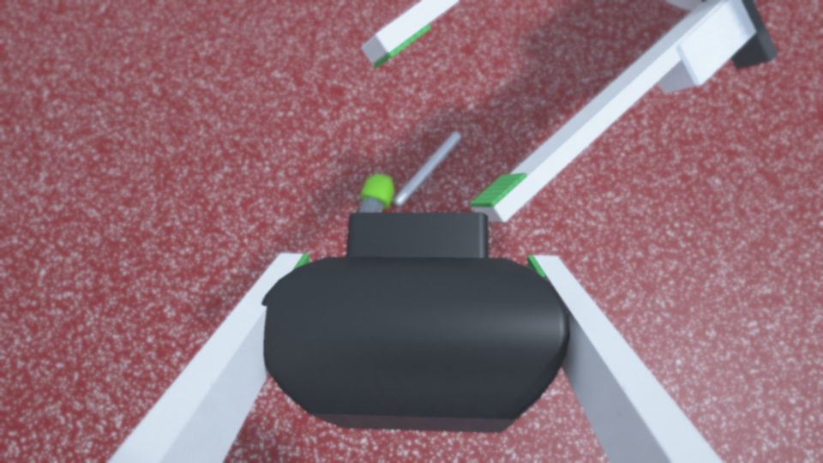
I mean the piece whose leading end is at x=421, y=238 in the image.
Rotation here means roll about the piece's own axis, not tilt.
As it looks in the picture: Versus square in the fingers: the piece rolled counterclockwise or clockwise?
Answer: Counterclockwise
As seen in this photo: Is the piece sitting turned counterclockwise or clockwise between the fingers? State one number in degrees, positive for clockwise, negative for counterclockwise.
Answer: -4
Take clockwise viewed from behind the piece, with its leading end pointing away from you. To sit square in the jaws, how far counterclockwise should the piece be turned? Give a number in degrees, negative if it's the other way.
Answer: -4
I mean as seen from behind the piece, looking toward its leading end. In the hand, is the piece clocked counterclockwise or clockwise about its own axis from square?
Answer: Counterclockwise
